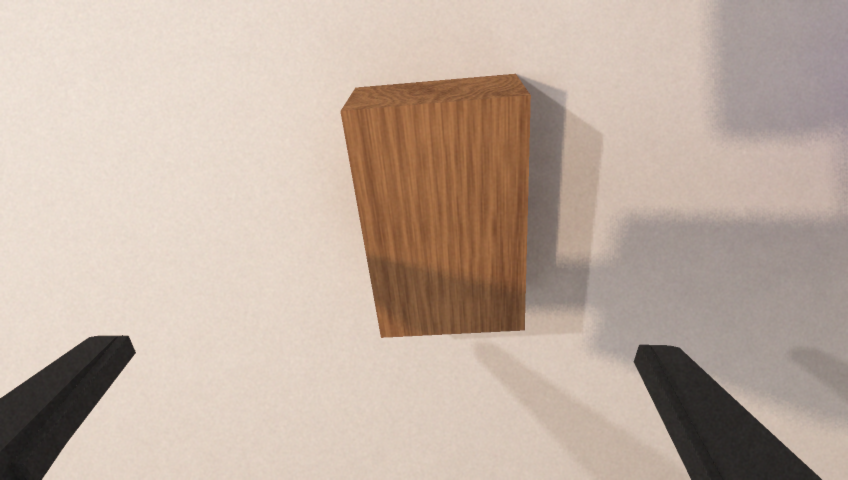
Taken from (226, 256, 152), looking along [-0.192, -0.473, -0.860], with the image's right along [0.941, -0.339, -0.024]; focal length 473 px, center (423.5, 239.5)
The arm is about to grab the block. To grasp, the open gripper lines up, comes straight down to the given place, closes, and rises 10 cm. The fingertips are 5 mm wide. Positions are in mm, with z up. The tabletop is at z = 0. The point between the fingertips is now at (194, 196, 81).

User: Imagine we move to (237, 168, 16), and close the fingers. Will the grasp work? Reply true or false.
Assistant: false

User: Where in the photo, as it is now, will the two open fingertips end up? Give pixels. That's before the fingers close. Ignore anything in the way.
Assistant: (401, 234) and (709, 238)

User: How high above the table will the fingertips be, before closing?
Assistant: 16 mm
